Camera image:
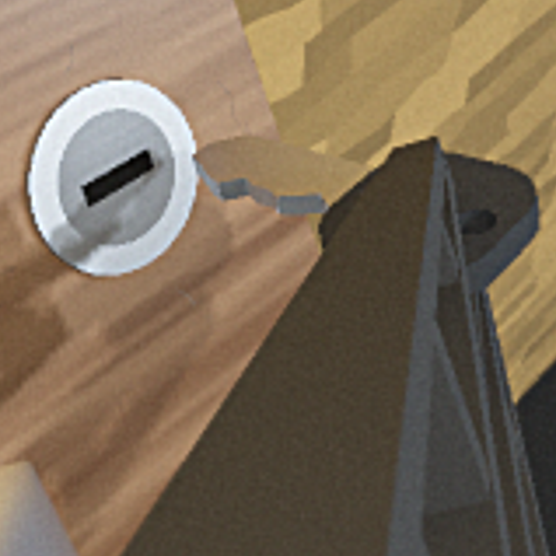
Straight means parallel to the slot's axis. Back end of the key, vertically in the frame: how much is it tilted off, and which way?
6.2°, down
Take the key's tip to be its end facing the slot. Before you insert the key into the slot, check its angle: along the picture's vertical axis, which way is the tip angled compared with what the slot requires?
Up
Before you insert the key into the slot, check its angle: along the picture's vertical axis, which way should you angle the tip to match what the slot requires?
Down
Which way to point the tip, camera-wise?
Away from the camera.
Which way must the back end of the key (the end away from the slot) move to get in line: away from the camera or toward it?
Toward it
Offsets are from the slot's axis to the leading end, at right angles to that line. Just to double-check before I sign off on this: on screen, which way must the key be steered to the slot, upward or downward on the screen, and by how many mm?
Downward, 3.3 mm
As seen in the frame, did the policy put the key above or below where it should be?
Above
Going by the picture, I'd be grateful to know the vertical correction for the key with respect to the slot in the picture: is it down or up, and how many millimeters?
Down, 3.3 mm
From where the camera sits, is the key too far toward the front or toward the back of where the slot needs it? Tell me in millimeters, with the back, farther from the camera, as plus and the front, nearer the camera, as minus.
+5.9 mm
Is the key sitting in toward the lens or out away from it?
out
